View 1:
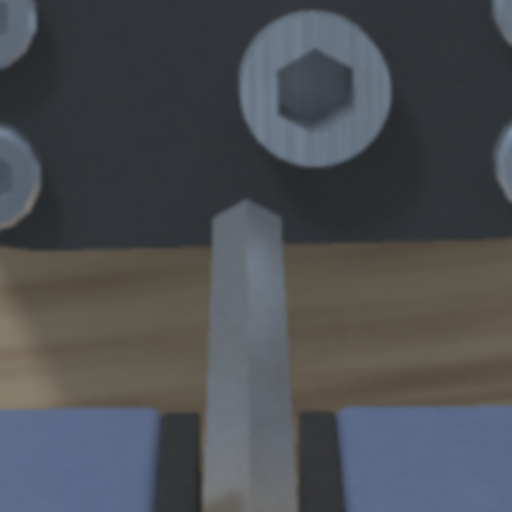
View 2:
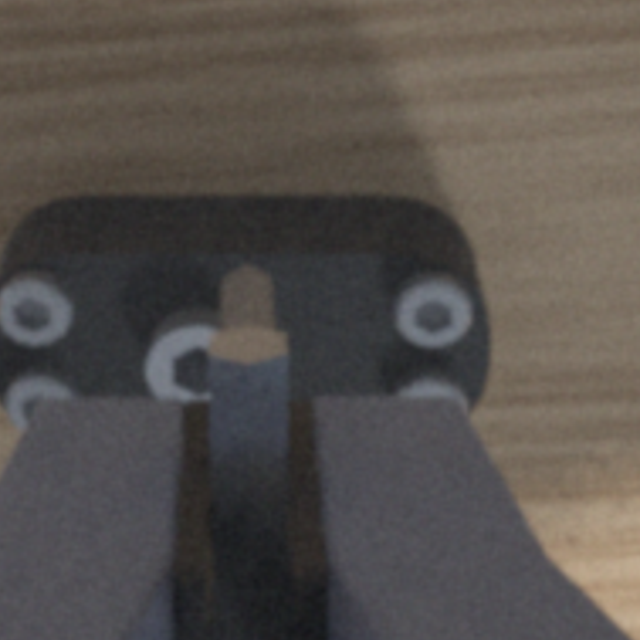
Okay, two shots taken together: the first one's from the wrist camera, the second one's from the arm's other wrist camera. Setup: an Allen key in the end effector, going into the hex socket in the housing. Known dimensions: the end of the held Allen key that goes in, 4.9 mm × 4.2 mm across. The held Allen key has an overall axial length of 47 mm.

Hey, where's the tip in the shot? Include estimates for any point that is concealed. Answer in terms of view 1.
(247, 234)
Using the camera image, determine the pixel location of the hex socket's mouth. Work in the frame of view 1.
(315, 91)
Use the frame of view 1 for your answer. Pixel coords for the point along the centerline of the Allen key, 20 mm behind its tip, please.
(248, 379)
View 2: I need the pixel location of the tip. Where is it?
(247, 289)
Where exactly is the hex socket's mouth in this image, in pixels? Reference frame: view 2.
(199, 371)
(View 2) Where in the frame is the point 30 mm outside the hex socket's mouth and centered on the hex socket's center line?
(173, 624)
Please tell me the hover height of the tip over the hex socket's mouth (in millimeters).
0 mm
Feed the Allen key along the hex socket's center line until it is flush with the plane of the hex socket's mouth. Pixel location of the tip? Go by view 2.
(247, 287)
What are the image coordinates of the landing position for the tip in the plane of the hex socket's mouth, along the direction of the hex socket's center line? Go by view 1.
(246, 232)
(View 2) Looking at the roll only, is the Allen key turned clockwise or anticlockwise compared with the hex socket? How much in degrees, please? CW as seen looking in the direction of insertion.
0°
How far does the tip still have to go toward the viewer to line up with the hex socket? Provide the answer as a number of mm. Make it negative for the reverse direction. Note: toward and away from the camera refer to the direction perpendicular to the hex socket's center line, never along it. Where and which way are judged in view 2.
-9
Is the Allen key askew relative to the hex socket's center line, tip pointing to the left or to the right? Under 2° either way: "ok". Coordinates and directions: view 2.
ok
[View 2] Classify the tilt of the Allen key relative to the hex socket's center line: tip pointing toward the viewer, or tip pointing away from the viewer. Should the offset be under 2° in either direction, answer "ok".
Away
